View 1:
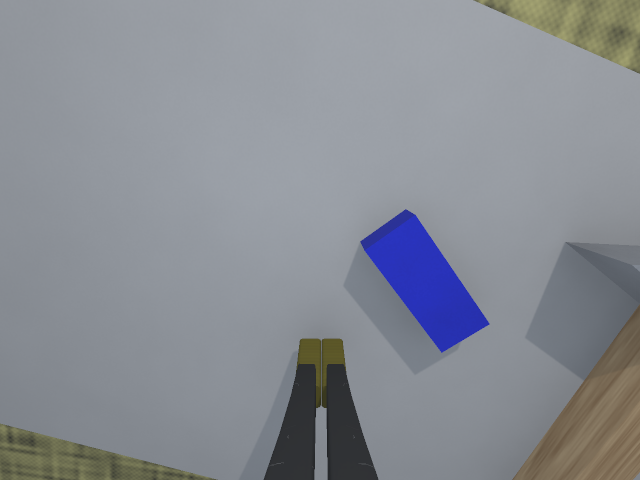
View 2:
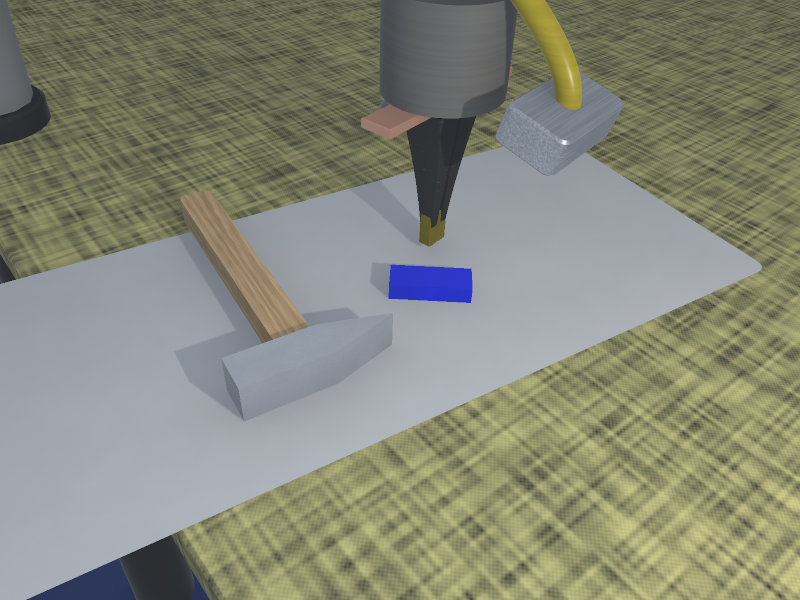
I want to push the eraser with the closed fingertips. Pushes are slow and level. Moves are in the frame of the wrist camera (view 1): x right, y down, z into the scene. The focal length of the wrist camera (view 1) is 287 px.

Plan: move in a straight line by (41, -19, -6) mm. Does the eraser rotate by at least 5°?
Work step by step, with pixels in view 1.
The push goes from (321, 348) to (426, 304).
In view 1, it goes mostly right.
The center of mass is at (424, 282).
The push's line passes below the center of mass.
Pushing right, below the center of mass, turns it counterclockwise.
Answer: Yes.
